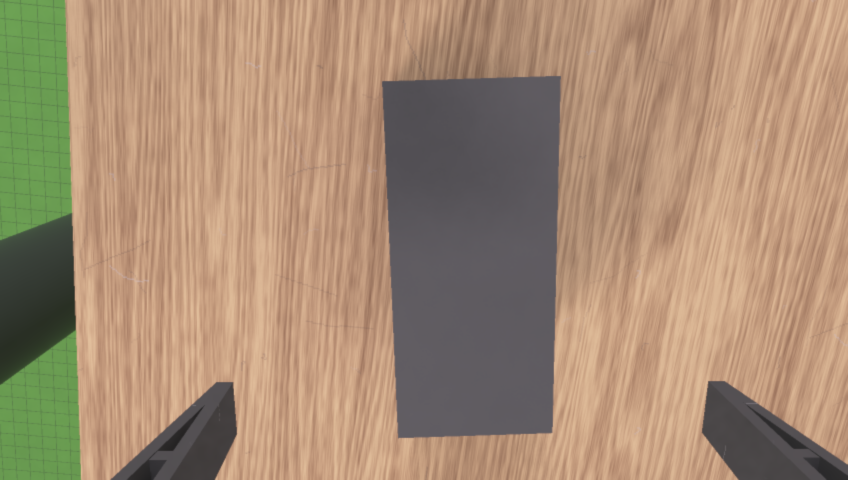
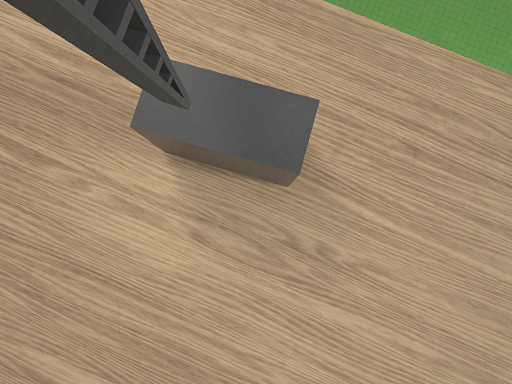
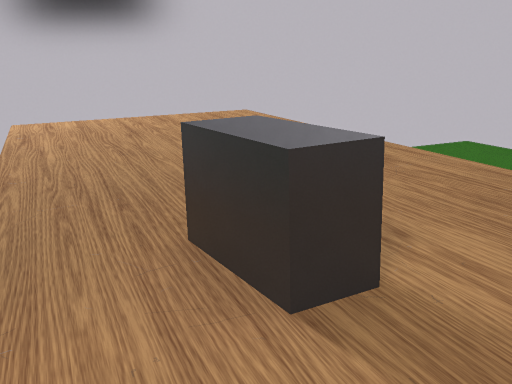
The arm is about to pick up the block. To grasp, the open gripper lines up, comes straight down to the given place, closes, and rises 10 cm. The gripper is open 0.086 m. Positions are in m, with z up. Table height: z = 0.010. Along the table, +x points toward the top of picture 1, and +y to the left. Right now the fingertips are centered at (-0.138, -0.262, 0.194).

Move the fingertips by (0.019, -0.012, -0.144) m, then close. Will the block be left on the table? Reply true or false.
false
